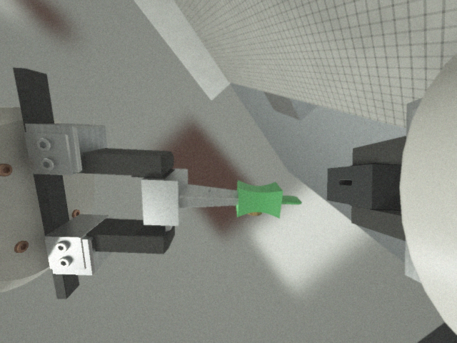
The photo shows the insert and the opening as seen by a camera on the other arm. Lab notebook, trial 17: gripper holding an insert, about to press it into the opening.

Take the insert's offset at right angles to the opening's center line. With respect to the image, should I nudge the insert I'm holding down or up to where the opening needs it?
up
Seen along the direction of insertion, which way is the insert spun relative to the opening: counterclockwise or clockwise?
It's spun clockwise.
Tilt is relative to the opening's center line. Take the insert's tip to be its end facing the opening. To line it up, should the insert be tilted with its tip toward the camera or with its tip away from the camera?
Tilt it 2° with its tip away from the camera.
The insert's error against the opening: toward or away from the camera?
Toward
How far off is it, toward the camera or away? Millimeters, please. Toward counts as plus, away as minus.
+7 mm
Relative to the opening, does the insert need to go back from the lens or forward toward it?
Back from the lens, 7 mm.
